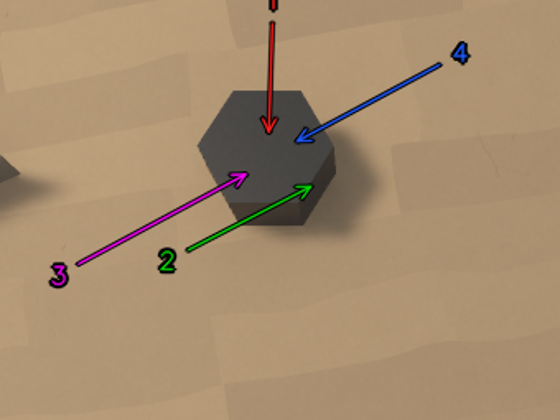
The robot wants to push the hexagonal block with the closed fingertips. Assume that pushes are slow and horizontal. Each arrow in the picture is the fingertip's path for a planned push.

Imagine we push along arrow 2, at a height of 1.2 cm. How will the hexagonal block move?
It slides, and turns counterclockwise by about 55° (seen from above).
